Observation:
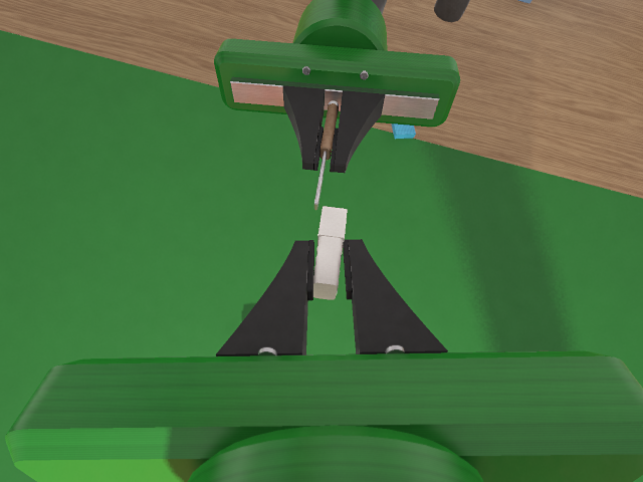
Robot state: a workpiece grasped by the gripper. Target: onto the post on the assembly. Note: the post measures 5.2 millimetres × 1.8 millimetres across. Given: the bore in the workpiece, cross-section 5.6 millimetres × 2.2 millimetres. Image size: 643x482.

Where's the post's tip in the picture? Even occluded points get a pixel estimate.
(315, 207)
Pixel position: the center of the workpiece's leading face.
(333, 217)
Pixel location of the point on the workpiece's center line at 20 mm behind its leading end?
(329, 252)
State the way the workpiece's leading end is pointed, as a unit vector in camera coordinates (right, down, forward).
[0.11, -0.79, 0.61]
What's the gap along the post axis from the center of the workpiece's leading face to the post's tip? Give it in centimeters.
0.46 cm
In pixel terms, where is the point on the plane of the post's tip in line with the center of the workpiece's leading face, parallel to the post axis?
(334, 210)
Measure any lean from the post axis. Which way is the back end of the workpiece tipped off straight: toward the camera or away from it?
The back end is tipped toward the camera.
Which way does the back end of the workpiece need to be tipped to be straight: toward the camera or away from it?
The back end needs to be tipped away from the camera.
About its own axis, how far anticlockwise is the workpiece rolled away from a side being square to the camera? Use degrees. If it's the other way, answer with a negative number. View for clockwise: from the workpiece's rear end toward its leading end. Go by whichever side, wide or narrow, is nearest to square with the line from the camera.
0
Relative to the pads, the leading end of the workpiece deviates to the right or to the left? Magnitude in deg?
7° right
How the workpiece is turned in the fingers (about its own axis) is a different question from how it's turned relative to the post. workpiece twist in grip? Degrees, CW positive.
+5°
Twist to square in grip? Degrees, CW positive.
-5°
